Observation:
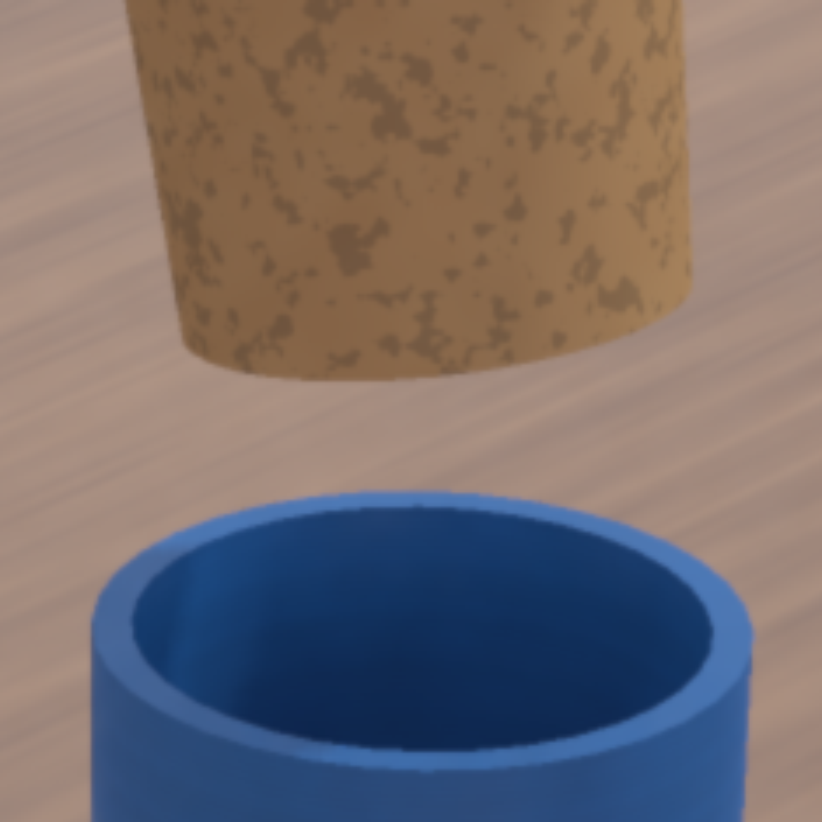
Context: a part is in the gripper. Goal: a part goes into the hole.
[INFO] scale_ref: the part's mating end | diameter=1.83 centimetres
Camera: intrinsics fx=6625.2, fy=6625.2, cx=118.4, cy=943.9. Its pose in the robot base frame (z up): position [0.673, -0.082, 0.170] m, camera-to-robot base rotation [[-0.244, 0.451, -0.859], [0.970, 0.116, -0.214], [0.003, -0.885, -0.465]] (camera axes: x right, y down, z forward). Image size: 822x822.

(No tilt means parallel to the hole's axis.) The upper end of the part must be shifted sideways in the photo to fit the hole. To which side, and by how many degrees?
Right, 7°

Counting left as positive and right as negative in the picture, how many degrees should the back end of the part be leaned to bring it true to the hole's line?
-7°

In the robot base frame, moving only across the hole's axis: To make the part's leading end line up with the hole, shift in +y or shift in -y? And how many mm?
0.0 mm

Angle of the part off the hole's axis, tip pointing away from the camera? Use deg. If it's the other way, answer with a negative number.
-7

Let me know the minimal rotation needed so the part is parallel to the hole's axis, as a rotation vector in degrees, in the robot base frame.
[-8, 5, 0]

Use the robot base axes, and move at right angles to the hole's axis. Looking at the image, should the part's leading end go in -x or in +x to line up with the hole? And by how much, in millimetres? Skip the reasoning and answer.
1.0 mm +x

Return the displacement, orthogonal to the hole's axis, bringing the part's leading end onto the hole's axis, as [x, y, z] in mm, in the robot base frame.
[1.0, 0.0, 0.0]

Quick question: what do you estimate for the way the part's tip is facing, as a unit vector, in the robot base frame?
[0.09, 0.15, -0.98]
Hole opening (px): (421, 624)
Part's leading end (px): (436, 307)
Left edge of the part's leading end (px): (181, 332)
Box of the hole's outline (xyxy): [131, 506, 711, 752]
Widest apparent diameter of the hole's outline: 580 px
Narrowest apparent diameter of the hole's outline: 244 px
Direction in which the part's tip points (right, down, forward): [0.12, 0.93, 0.35]
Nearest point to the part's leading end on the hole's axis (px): (430, 318)
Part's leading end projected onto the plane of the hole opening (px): (427, 612)
